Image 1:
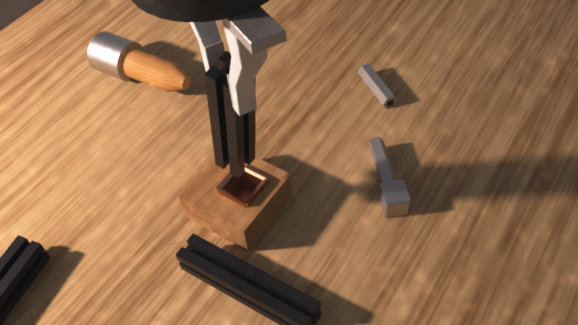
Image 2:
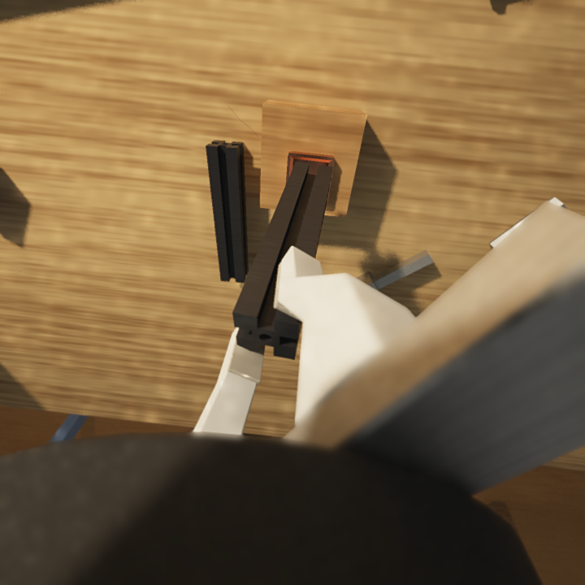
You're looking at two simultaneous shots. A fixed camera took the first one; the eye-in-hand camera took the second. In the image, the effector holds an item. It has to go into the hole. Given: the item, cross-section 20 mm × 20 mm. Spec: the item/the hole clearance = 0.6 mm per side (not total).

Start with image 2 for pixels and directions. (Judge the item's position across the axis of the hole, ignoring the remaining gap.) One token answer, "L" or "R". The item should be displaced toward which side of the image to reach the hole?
L
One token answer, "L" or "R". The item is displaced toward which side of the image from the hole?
R
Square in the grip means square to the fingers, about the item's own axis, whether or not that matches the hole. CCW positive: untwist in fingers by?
-26.4°
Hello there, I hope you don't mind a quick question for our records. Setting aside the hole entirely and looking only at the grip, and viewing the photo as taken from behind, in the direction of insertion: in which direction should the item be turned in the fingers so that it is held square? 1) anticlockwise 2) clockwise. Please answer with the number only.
2
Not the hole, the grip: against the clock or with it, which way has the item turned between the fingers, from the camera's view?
against
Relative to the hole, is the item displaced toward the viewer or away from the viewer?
Toward the viewer
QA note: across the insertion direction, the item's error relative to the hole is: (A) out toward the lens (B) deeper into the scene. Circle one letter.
A
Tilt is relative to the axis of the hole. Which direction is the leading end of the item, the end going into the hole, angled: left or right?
right
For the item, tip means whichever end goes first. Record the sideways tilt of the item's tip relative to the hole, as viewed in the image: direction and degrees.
Right, 6.2°
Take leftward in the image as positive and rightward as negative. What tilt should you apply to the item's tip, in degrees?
6.2°
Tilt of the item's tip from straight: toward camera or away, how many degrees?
Toward, 10.6°
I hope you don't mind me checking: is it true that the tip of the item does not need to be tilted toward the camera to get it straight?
Yes
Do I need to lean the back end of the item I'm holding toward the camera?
Yes.
